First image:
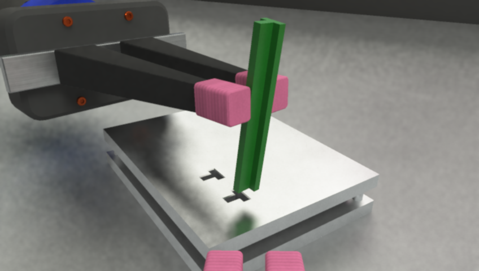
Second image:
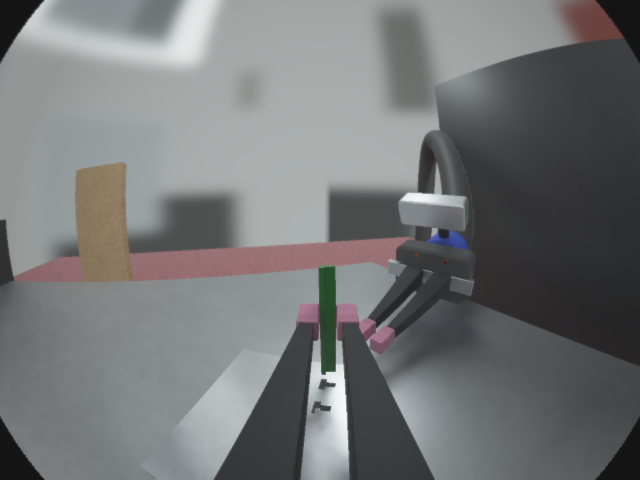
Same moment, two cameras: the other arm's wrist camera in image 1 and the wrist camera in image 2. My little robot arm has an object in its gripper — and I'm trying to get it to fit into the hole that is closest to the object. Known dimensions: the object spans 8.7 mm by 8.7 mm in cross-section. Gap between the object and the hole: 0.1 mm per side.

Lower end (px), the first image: (243, 187)
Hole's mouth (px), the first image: (234, 196)
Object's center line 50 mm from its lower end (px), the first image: (260, 66)
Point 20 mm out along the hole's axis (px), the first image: (236, 154)
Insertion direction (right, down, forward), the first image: [-0.03, 0.90, 0.44]
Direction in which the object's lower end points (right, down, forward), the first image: [-0.11, 0.88, 0.47]
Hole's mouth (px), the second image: (327, 384)
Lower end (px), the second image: (328, 370)
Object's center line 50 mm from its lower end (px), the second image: (327, 294)
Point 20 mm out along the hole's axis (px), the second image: (328, 360)
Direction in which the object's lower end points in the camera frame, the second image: [0.03, 1.00, 0.07]
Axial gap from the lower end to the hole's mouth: 7.2 mm
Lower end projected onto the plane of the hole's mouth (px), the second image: (328, 378)
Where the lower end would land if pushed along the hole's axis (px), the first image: (243, 202)
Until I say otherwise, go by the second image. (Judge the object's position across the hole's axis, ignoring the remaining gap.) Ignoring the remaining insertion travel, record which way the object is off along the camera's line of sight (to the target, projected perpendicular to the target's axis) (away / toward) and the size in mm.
Away, 5.3 mm
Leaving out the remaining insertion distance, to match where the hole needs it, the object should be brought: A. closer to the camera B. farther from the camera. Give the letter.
A
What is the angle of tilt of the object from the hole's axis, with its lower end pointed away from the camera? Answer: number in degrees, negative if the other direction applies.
-5
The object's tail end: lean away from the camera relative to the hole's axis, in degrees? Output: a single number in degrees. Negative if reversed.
5
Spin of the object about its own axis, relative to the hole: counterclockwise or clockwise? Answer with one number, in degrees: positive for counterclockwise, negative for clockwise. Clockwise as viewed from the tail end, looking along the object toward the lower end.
9
